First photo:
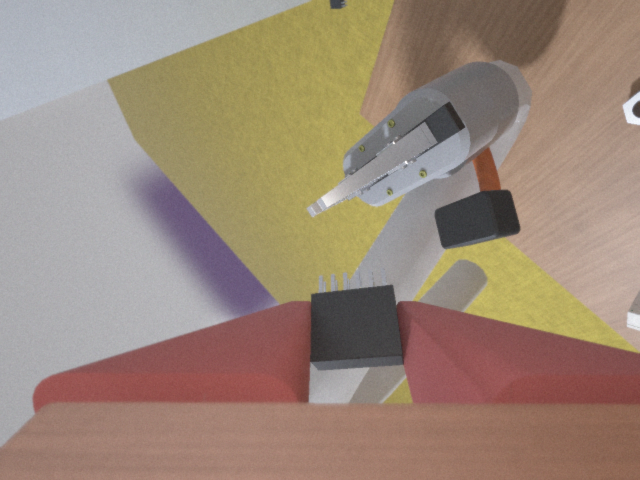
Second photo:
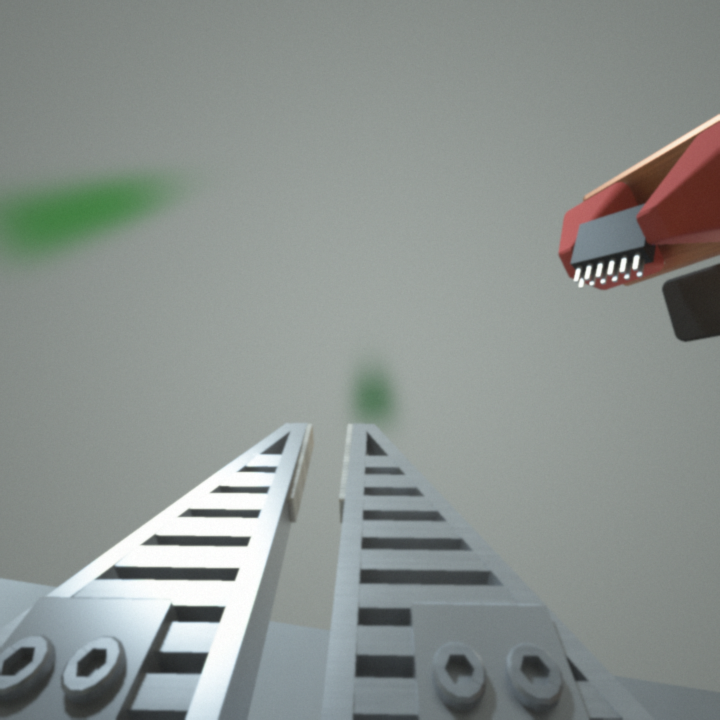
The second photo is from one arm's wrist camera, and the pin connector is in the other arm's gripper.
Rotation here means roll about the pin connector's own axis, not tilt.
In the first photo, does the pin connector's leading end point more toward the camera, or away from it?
Away

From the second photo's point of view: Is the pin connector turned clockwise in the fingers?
Yes

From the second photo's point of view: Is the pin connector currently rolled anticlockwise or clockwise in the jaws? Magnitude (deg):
14 deg clockwise

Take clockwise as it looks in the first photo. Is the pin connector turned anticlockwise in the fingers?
Yes
